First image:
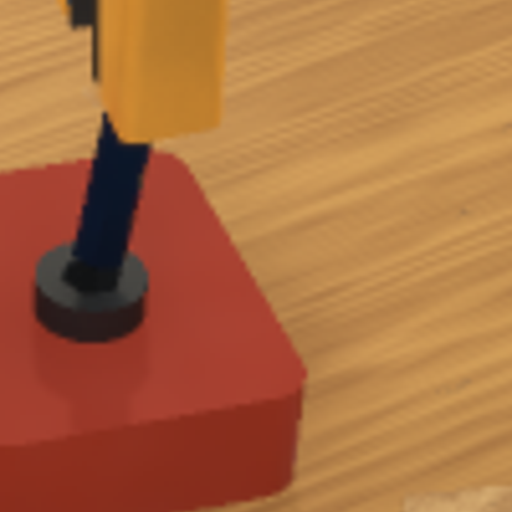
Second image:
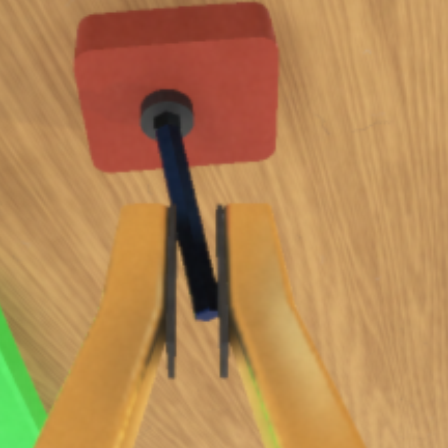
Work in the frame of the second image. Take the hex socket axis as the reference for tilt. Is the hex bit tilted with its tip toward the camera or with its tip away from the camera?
It's tilted 11° with its tip toward the camera.

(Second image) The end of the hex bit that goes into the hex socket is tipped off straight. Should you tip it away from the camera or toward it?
away

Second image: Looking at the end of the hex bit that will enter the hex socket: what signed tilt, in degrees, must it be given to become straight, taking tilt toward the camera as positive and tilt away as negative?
-11°

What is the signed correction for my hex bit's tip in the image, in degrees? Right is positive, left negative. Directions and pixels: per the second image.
8°

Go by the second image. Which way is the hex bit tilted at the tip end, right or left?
Left

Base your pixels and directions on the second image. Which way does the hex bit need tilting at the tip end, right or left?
Right
